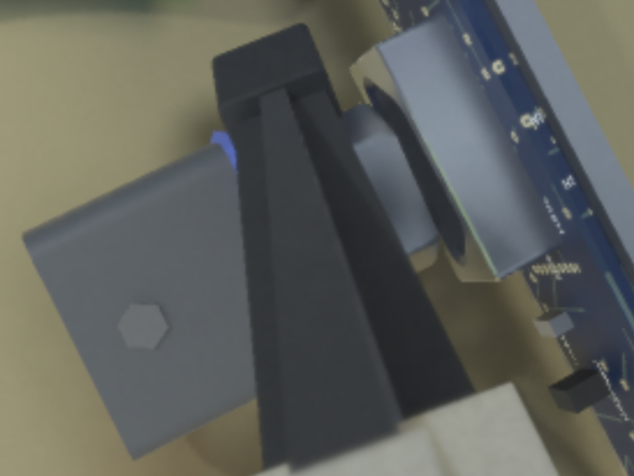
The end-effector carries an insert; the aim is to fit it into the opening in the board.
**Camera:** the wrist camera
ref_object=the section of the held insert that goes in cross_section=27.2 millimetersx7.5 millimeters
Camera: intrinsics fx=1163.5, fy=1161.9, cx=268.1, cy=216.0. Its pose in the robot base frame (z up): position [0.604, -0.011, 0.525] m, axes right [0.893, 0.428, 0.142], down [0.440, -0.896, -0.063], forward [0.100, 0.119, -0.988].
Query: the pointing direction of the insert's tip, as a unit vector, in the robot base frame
[0.62, 0.79, 0.02]

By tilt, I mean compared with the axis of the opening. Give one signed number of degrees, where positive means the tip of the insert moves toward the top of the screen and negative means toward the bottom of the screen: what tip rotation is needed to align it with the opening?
2

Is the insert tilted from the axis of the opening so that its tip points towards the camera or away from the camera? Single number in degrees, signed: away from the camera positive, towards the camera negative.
-1

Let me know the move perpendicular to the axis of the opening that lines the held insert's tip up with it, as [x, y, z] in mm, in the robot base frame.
[-0.9, 0.6, 0.8]

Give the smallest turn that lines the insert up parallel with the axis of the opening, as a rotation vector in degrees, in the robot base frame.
[-1, 1, 2]

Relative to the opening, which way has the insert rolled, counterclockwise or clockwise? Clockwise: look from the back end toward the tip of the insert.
clockwise

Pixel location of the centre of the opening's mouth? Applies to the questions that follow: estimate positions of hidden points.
(419, 170)

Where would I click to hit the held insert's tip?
(409, 183)

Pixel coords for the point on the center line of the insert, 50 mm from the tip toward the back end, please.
(103, 334)

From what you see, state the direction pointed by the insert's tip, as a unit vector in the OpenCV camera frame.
[0.89, -0.44, 0.14]

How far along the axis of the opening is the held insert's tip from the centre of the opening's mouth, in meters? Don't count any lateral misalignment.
0.0021 m

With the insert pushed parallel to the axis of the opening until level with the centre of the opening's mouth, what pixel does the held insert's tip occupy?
(421, 177)

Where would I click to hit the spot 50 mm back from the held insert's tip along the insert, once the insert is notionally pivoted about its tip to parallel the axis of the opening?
(107, 344)

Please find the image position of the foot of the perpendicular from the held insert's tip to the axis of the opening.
(407, 176)
